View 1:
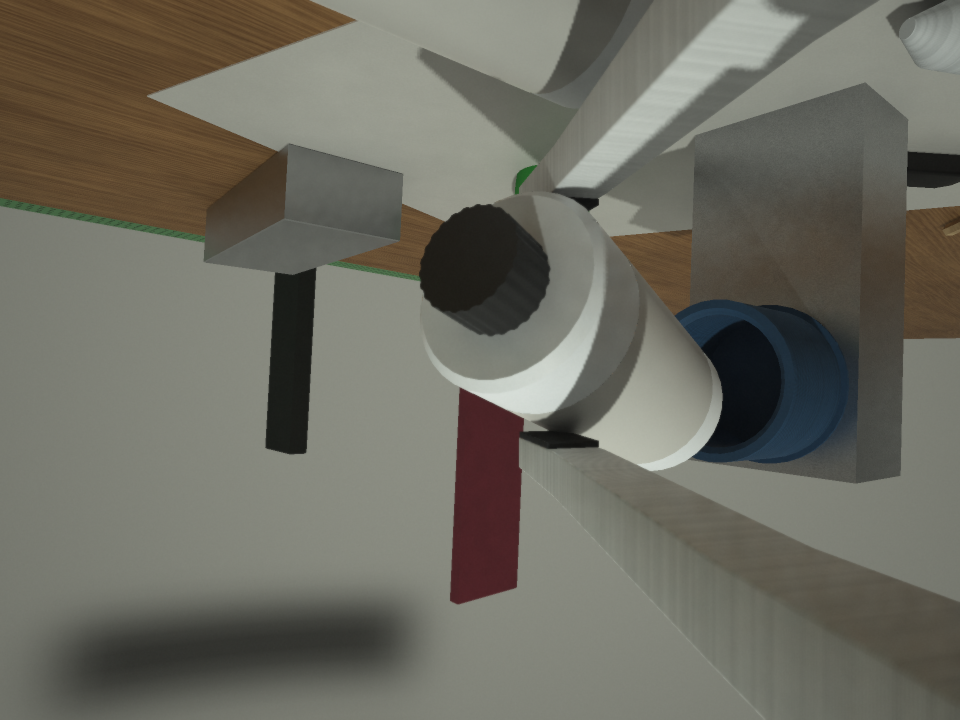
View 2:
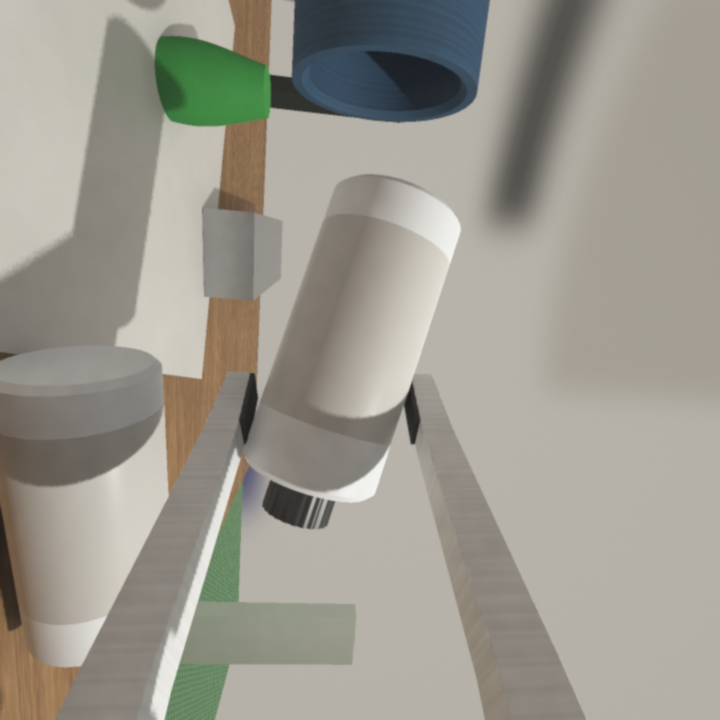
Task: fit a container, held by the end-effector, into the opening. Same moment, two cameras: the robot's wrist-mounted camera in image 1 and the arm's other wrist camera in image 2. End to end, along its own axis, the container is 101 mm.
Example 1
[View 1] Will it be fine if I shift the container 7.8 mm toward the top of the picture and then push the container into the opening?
Not yet. Swing the container's tail end 14.9 degrees toward the bottom of the picture and 16.2 degrees to the far side, pivoting on its leading end. Then make that move, and slide it straight in.
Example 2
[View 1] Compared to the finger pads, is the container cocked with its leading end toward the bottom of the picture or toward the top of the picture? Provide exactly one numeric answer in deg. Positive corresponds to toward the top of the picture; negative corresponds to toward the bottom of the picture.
-18.0
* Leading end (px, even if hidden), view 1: [651, 402]
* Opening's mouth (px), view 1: [711, 380]
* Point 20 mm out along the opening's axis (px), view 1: [677, 378]
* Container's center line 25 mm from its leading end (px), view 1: [621, 378]
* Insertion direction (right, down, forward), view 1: [0.78, 0.06, 0.63]
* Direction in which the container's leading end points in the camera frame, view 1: [0.54, 0.31, 0.78]
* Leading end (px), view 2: [397, 209]
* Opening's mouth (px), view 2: [383, 91]
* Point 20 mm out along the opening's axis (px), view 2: [377, 163]
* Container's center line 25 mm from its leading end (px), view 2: [373, 282]
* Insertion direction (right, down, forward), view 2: [0.08, -0.97, -0.24]
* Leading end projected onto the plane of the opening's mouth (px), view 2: [409, 95]
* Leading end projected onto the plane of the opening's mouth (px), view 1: [710, 403]
